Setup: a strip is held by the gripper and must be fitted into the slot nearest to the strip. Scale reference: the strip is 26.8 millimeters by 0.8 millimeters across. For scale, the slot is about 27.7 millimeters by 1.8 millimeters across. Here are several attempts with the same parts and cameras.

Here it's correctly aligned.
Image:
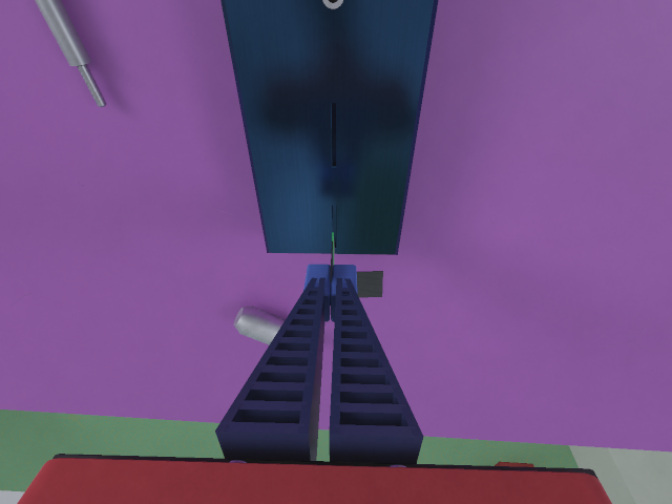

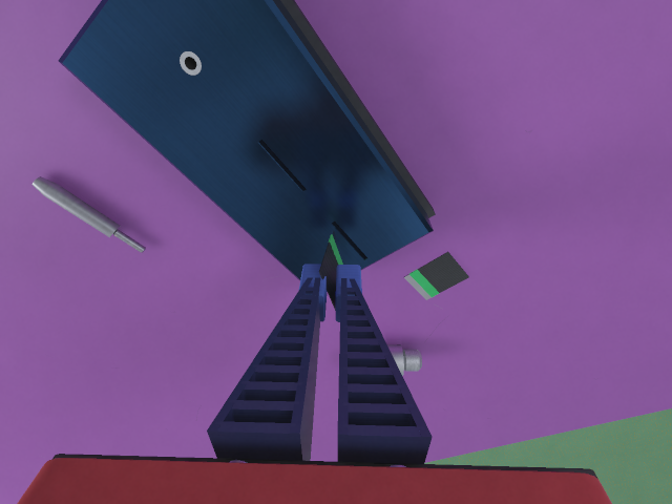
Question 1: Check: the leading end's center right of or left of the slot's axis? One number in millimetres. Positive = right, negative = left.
-4.6
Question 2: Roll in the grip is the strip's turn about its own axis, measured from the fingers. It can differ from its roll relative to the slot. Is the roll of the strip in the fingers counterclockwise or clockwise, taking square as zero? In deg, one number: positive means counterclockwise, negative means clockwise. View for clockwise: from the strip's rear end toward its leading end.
18
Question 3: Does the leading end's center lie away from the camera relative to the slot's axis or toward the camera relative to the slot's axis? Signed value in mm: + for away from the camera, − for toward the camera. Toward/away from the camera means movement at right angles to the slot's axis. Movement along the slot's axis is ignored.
3.4
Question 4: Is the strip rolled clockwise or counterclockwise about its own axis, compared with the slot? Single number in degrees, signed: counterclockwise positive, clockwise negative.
-19
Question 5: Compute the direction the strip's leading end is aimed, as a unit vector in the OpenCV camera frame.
[0.16, -0.57, 0.80]
